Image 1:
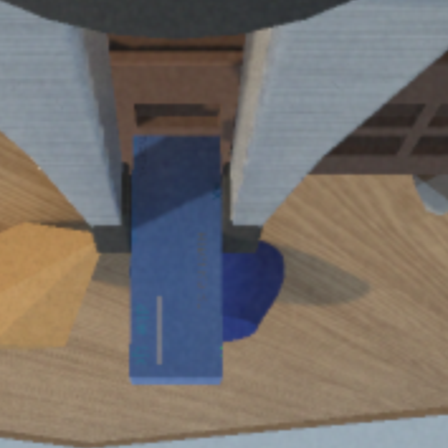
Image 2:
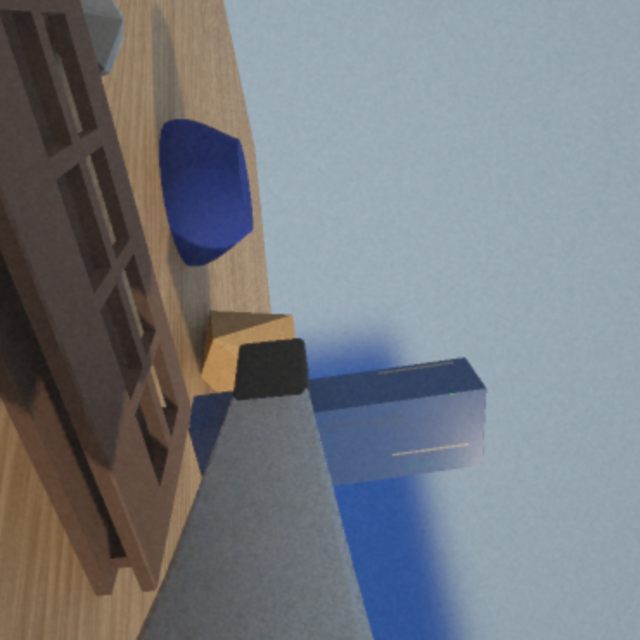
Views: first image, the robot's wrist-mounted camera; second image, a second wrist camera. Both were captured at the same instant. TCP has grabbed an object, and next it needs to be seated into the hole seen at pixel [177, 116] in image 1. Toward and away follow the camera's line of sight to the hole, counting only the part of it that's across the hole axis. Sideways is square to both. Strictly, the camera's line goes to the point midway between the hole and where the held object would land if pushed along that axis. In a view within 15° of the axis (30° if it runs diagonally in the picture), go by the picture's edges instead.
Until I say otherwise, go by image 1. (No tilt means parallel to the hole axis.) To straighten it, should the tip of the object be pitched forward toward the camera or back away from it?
The tip should be pitched back away from the camera.
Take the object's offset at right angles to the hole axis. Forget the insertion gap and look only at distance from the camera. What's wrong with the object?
Too close to the camera.
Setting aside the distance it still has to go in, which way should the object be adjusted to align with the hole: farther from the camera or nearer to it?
Farther
